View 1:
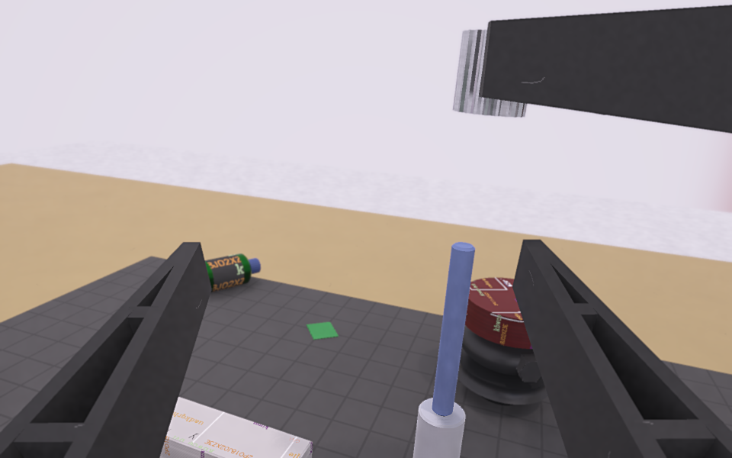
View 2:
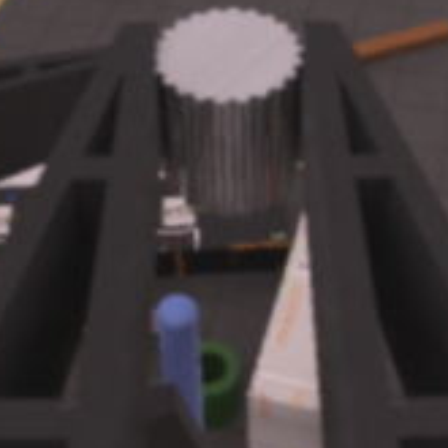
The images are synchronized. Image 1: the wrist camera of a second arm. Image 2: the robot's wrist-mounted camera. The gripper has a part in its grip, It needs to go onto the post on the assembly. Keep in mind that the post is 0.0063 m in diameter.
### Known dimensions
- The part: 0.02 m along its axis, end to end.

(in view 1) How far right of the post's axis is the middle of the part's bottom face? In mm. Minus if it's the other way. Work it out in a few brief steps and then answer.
Leading end at (488, 113), post at (463, 245)
Gap along the axis ≈ 34.4 mm
Pushed straight on, it lands at (471, 236)
Its miss has a component of 6.9 px right
Scale that way ≈ 3.68 px/mm
Offset = 6.9 / 3.68 = 1.9 mm
So: 1.9
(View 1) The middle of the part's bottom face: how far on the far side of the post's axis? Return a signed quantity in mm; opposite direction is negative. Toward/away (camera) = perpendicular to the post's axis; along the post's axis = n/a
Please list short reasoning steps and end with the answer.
View 1: leading end at (488, 113), post at (463, 245)
View 2: leading end at (231, 165), post at (177, 308)
Let g be the gap along the axis, d the offset away from view 1's camera, and s the offset to the right in view 1
s ≈ 1.9 mm
In view 1 it looks 35.6 mm out along the axis: 0.95 g + 0.31 d = 35.6
In view 2 it looks 8.6 mm across the axis (right is positive): 0.97 d - 0.25 s = 8.6
Solving: g = 34.4 mm, d = 9.4 mm
So: 9.4
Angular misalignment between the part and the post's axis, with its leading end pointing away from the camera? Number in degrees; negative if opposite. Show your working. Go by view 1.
If it were straight, the part would be seen about 87° from end-on
It's seen about 86° from end-on
Its upper end leans 87 - 86 = 1° closer to the camera, so its leading end points farther from the camera
So: 1
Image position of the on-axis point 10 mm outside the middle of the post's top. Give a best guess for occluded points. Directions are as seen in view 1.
(468, 209)
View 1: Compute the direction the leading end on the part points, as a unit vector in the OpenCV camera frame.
[-0.07, 0.95, 0.32]
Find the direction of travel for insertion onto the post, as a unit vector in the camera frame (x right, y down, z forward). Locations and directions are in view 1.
[-0.06, 0.95, 0.30]
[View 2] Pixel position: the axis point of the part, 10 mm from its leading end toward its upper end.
(229, 111)
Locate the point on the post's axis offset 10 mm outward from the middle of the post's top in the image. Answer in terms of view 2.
(174, 266)
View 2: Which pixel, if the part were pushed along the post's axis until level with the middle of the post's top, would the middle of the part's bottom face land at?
(233, 325)
